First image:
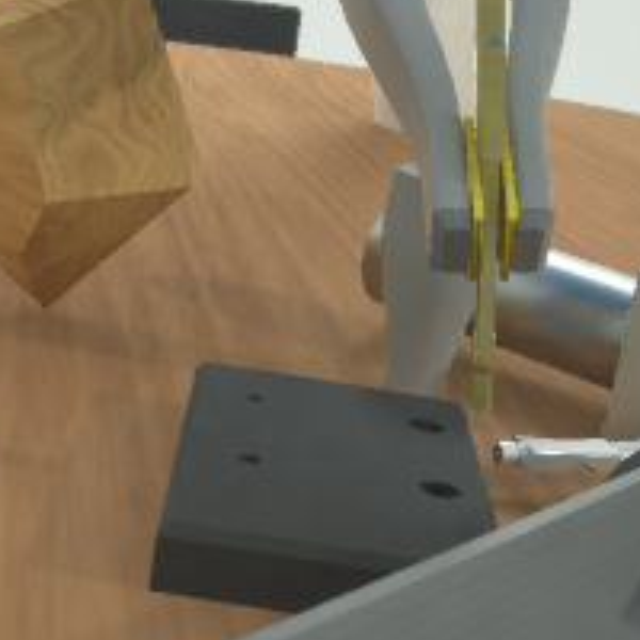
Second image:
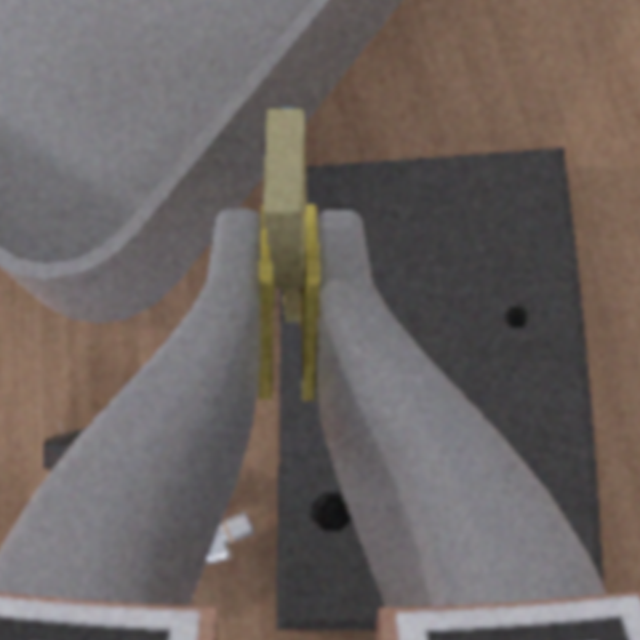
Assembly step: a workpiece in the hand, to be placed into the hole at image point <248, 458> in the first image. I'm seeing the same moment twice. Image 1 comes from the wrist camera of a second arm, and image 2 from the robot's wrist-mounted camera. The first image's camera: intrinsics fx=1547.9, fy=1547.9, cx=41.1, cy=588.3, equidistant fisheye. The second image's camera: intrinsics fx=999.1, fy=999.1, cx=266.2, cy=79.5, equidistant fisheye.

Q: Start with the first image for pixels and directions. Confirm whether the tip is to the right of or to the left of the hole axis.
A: right
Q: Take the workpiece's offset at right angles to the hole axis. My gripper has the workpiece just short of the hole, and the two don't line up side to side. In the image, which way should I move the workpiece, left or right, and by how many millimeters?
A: Left, 34.1 mm
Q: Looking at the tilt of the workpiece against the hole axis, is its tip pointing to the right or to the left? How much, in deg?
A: 8° right
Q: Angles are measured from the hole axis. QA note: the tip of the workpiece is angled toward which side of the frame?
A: Right
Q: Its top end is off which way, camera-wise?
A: Away from the camera.
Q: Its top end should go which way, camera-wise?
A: Toward the camera.
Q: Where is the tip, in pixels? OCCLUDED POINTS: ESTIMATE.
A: [480, 408]
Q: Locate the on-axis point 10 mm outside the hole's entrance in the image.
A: [258, 398]
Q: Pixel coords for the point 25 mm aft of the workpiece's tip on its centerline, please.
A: [487, 247]
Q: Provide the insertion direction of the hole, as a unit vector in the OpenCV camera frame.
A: [-0.10, 0.89, 0.44]
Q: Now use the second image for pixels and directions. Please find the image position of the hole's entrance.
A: [516, 316]
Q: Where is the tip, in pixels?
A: [295, 310]
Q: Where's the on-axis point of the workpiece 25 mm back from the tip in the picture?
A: [292, 271]
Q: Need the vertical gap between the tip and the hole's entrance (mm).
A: 13.9
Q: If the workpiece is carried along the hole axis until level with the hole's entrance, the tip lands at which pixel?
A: [308, 334]
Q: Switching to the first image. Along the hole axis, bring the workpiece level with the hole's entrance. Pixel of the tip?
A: [463, 491]
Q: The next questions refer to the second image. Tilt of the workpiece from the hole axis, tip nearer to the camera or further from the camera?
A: further
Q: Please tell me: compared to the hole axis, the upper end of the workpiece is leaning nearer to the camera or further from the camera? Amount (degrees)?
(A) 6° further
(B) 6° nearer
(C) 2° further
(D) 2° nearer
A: B
